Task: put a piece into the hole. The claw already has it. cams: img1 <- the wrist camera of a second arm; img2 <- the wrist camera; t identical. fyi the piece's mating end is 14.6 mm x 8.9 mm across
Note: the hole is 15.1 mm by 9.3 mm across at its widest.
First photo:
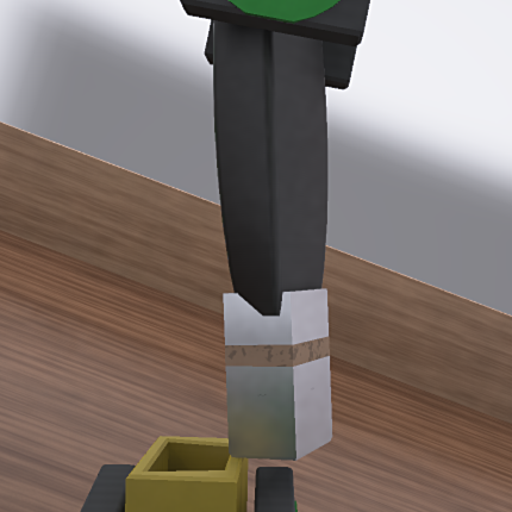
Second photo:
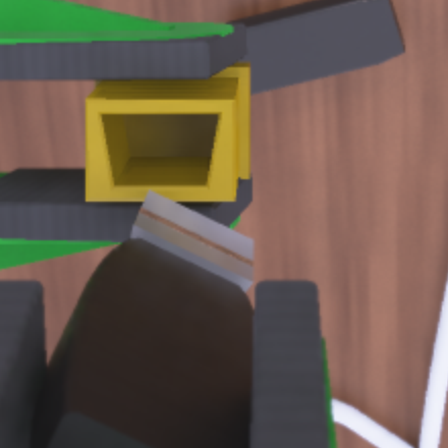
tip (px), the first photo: (285, 447)
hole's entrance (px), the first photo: (193, 454)
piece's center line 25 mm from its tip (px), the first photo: (278, 261)
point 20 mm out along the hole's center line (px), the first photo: (196, 301)
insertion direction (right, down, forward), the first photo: [-0.02, 1.00, 0.01]
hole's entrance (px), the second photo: (159, 151)
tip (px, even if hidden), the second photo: (186, 245)
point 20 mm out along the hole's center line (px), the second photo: (143, 189)
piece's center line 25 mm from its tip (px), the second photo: (173, 299)
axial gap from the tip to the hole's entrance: 0.5 mm
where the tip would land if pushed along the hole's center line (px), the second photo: (186, 244)
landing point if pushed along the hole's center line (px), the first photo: (285, 451)
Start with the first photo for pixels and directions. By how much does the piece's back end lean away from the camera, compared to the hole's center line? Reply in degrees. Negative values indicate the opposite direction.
1
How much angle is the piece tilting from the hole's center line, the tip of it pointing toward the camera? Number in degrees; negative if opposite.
1
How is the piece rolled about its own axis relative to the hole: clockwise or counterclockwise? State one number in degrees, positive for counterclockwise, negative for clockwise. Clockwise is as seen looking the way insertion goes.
-26
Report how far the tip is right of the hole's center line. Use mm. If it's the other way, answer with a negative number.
12.2
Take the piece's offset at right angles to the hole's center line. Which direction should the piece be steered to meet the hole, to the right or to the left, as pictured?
It should be steered to the left.
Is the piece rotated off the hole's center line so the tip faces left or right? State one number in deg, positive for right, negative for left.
3
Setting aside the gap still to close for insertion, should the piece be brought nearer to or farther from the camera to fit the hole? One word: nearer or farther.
nearer
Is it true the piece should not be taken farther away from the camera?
Yes
